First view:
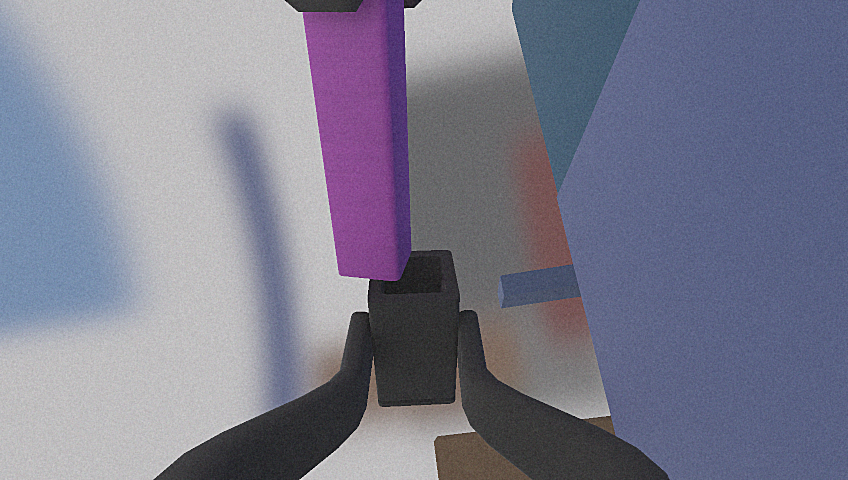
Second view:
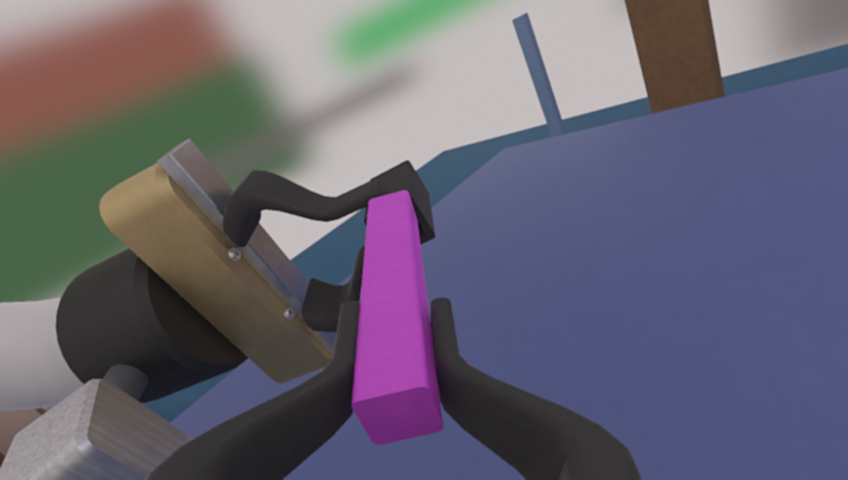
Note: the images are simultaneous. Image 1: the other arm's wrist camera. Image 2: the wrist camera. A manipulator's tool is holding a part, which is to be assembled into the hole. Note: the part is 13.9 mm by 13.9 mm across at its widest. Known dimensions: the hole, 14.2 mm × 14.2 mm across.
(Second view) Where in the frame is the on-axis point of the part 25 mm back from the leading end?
[394, 253]

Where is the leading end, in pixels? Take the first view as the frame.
[376, 261]

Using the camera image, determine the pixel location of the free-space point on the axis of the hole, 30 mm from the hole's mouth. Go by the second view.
[401, 281]

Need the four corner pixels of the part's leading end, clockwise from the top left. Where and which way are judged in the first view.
[357, 243], [412, 248], [399, 281], [336, 275]

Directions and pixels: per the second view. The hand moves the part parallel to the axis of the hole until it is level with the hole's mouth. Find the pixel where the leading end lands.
[393, 208]

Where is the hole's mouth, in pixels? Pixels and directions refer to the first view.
[412, 273]

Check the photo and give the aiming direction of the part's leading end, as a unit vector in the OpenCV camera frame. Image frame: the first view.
[0.01, 0.87, 0.50]

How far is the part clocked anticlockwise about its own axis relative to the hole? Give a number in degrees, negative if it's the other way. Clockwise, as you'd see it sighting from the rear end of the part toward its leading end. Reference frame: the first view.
-13

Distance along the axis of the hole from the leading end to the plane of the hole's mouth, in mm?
2.5 mm

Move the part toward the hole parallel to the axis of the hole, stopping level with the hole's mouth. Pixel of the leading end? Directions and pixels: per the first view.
[377, 270]

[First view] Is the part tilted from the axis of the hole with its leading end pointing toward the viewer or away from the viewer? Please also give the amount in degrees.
Toward, 1 degree

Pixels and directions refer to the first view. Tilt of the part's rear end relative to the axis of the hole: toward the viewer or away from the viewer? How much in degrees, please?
Away, 1 degree

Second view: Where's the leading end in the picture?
[393, 212]

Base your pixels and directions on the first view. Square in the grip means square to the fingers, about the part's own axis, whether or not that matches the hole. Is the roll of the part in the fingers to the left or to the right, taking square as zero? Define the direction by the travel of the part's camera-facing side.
Right

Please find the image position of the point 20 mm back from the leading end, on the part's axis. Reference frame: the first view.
[369, 178]

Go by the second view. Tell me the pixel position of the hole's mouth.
[400, 228]

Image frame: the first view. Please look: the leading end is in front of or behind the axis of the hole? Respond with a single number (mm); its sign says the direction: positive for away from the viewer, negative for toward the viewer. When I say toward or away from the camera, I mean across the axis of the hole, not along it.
+2.3

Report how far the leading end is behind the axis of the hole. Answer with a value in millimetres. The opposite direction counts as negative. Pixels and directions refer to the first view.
+2.3

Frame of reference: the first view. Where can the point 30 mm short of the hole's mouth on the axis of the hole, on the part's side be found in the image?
[409, 145]
